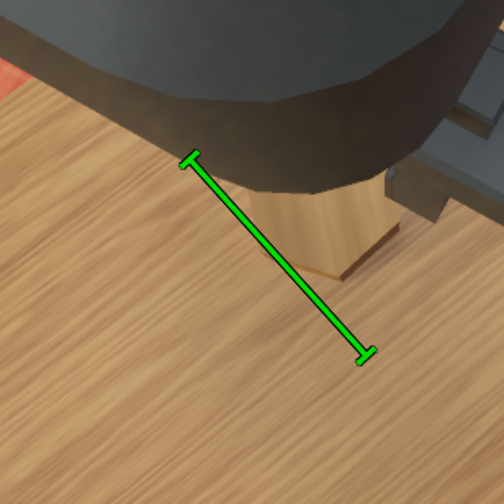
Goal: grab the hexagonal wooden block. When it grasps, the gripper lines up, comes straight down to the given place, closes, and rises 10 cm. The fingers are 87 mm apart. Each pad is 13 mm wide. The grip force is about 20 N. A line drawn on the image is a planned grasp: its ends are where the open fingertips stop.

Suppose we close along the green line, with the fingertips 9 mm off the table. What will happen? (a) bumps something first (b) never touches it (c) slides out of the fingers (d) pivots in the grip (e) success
c
